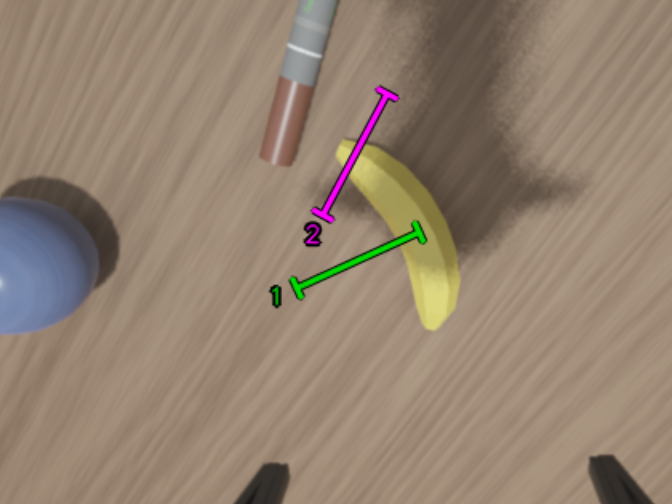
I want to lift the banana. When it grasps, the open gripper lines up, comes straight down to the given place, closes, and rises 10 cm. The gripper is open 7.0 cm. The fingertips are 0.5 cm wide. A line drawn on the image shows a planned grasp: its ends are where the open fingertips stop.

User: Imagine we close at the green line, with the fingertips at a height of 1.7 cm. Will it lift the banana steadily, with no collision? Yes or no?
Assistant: No
